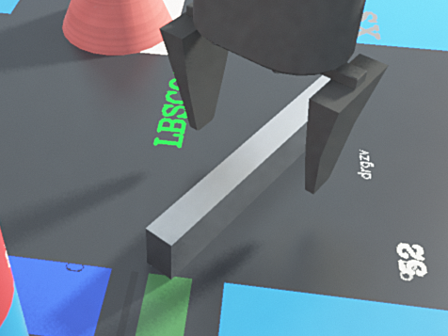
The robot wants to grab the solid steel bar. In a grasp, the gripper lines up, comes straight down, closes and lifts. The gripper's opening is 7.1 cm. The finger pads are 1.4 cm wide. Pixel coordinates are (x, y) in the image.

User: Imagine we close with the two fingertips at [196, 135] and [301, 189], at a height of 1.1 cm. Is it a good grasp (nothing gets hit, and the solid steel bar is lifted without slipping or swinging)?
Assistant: Yes.
